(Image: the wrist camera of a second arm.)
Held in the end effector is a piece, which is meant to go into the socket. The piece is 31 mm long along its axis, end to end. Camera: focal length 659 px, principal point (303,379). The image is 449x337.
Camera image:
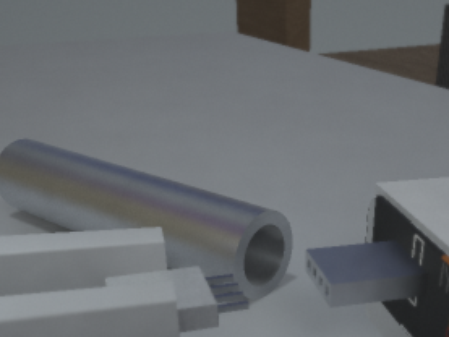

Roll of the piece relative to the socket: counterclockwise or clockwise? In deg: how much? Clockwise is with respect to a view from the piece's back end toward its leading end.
0°
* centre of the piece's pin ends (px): (240,290)
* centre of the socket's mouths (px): (317,277)
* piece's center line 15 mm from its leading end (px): (180,299)
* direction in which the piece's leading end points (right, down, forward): [0.95, -0.17, 0.27]
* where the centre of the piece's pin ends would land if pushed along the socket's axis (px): (317,282)
